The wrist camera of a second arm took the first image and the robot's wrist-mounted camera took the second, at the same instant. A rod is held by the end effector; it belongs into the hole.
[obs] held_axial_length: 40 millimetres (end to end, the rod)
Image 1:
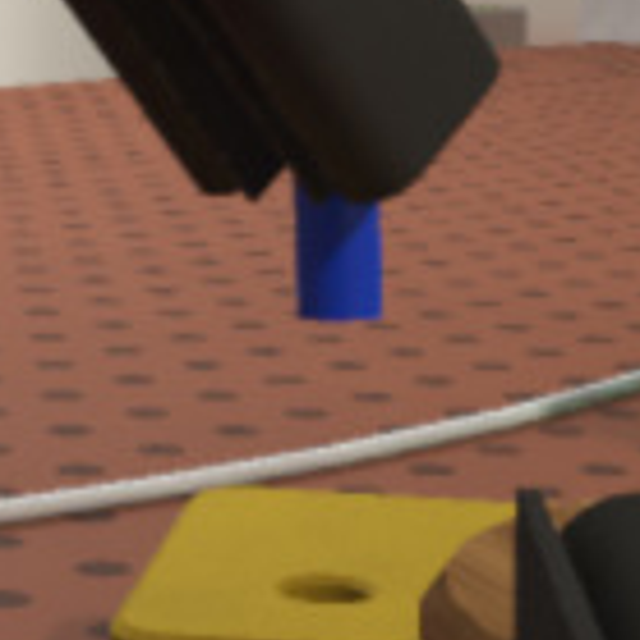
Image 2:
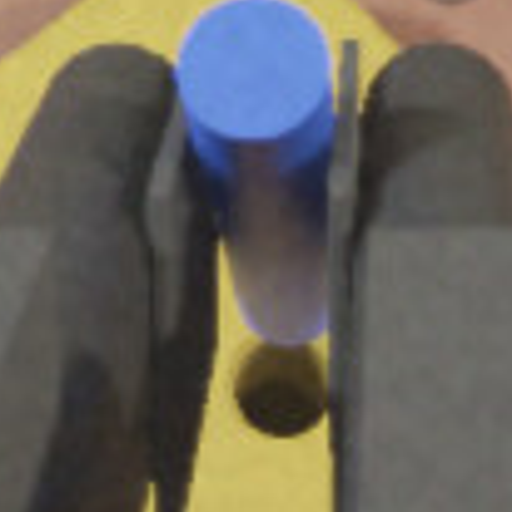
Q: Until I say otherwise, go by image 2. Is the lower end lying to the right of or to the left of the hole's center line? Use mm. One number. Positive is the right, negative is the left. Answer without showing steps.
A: -0.4

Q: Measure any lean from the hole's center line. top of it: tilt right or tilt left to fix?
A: right

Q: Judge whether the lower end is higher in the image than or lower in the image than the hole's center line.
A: Higher

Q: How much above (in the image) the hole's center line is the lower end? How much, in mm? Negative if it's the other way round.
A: 0.9
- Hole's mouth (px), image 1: (326, 588)
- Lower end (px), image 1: (339, 316)
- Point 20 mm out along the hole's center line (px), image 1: (333, 355)
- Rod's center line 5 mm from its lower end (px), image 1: (338, 257)
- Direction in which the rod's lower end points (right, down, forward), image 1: [0.03, 1.00, 0.03]
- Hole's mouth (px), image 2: (284, 384)
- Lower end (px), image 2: (291, 289)
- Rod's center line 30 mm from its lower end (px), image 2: (265, 133)
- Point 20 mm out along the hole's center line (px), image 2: (295, 315)
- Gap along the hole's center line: 23.2 mm
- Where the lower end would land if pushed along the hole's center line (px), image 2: (279, 372)
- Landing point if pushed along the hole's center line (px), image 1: (331, 586)
